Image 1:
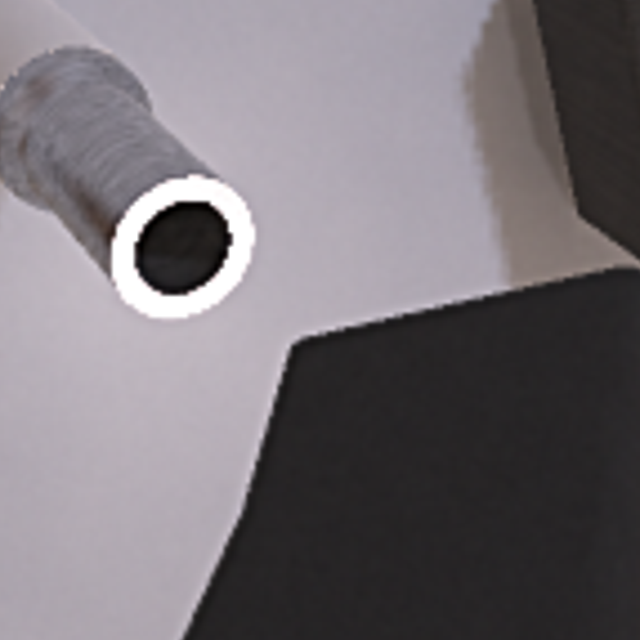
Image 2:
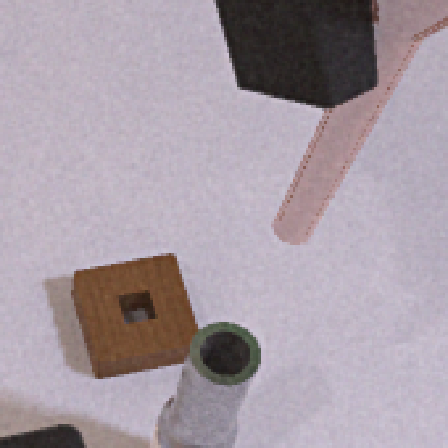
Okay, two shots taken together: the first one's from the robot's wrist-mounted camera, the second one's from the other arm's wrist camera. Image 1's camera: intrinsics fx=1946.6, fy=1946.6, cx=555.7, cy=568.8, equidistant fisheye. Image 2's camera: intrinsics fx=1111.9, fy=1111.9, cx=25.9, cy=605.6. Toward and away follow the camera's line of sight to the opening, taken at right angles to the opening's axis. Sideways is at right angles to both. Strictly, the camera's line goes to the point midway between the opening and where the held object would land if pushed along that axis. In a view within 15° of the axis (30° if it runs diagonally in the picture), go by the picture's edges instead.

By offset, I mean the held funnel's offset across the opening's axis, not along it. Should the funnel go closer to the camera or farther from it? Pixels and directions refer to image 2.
Farther

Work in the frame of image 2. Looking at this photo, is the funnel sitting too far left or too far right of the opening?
It's sitting too far right.

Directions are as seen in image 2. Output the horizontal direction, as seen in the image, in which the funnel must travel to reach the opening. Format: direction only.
left

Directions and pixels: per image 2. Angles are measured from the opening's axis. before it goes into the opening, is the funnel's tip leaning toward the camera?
yes

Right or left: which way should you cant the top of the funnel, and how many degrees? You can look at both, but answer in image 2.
Left, 4 degrees
